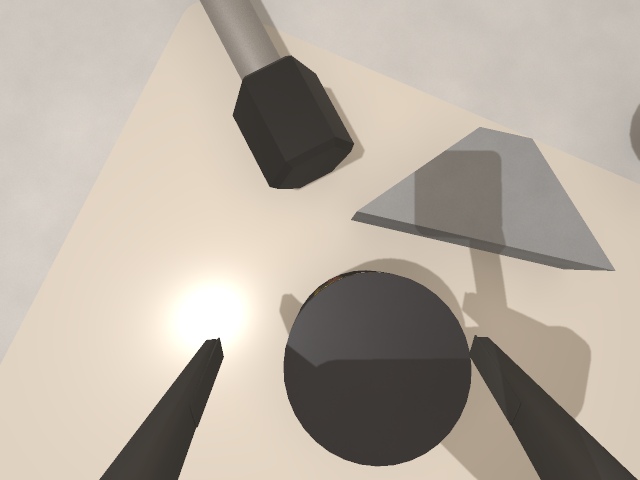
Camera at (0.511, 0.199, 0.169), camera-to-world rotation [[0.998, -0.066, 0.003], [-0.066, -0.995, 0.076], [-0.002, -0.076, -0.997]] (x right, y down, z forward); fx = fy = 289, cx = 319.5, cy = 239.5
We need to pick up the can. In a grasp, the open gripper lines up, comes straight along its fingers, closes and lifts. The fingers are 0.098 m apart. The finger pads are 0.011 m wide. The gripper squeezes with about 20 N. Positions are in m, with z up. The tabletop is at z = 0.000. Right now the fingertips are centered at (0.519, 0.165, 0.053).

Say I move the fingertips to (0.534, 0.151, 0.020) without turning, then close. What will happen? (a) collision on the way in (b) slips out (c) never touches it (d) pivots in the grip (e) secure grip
e
